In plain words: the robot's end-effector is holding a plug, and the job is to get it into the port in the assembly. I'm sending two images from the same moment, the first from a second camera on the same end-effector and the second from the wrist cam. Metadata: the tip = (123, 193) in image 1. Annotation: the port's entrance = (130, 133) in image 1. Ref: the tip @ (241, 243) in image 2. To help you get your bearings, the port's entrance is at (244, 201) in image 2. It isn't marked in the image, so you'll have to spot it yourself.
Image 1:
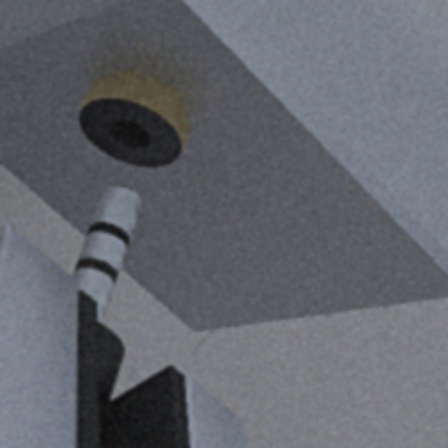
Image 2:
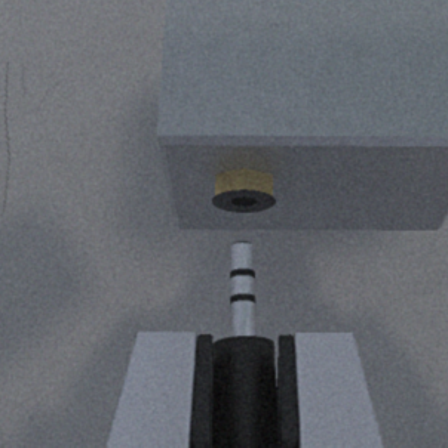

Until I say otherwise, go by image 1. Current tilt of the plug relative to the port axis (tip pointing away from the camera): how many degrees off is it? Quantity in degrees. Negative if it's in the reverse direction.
1
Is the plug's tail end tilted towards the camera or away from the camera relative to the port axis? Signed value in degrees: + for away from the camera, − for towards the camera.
-1
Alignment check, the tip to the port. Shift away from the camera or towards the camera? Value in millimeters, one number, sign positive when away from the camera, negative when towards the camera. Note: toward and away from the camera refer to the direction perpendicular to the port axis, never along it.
3
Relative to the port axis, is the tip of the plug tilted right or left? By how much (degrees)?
3 degrees left
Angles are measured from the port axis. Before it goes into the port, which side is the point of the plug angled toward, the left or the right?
It's angled toward the left.
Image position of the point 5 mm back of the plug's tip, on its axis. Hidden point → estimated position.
(106, 242)
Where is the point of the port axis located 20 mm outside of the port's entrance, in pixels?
(50, 325)
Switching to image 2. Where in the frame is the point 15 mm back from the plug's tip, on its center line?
(243, 352)
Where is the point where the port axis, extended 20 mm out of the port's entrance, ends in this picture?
(242, 339)
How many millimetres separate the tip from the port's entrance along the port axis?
7 mm
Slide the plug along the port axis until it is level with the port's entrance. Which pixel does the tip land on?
(242, 194)
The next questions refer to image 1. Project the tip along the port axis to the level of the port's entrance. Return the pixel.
(151, 125)
